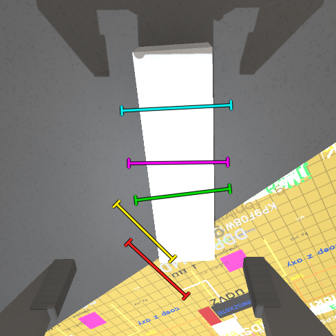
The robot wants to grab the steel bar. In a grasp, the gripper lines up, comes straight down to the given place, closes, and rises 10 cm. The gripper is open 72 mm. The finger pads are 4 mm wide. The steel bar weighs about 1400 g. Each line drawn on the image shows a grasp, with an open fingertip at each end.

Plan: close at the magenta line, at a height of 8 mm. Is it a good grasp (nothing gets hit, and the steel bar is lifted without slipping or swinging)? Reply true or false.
true
